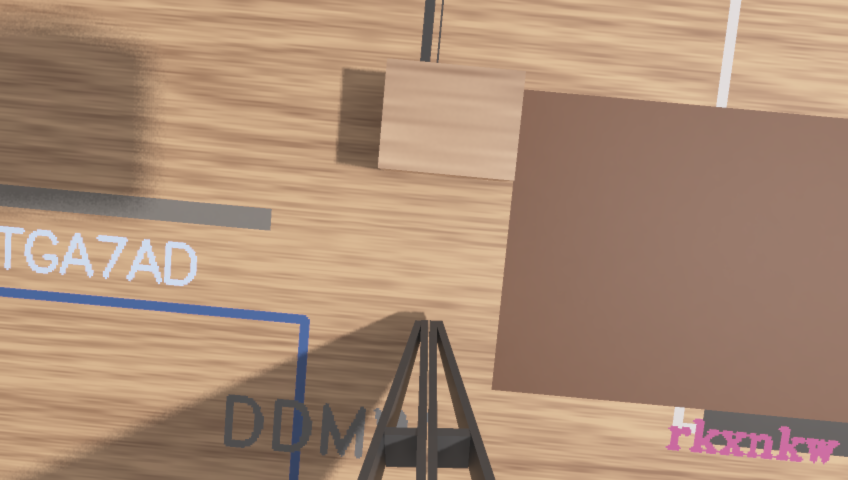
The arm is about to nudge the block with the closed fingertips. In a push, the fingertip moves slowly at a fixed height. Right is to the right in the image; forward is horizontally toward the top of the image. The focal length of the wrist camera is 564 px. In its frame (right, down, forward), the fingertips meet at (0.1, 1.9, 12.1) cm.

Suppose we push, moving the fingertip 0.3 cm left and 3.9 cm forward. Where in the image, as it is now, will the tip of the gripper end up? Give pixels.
(414, 141)

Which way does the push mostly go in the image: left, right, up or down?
up

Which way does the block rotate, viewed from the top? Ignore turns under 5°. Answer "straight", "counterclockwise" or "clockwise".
clockwise
